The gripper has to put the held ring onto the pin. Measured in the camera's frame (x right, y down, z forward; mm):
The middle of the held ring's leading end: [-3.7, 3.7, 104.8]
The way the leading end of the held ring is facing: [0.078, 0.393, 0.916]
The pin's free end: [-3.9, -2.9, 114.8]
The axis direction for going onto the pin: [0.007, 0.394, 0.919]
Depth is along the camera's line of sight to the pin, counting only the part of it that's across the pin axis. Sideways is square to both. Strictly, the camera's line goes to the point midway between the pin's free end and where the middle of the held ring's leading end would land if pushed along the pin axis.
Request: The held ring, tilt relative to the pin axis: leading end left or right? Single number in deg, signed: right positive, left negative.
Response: 4
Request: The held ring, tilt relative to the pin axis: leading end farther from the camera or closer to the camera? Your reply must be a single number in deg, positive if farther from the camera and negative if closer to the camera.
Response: 0
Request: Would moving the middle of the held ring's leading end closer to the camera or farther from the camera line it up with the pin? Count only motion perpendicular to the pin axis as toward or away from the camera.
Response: farther
